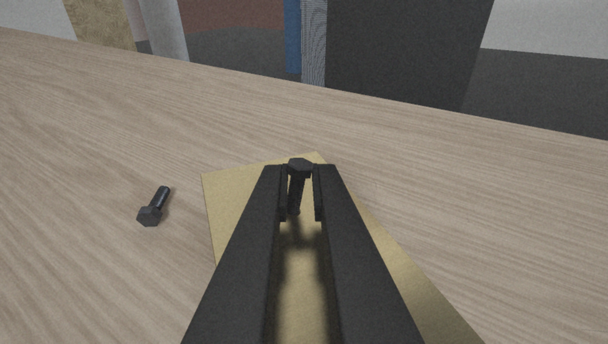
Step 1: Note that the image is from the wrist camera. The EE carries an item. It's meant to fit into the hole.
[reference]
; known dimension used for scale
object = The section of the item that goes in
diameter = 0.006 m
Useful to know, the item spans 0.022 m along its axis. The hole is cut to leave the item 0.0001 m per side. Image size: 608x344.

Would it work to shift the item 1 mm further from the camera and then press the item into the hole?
Not yet. Swing the item's top 10 degrees to the left and 4 degrees nearer to the camera, pivoting on its leading end. Then make that move, and push it straight in.
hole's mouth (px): (292, 211)
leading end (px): (291, 211)
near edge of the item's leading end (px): (292, 215)
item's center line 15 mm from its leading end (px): (297, 179)
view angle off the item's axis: 54 degrees
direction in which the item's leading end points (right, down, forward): [-0.17, 0.87, 0.47]
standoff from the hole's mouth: 1 mm
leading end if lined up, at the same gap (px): (292, 210)
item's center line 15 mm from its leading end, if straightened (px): (290, 181)
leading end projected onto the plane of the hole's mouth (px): (291, 212)
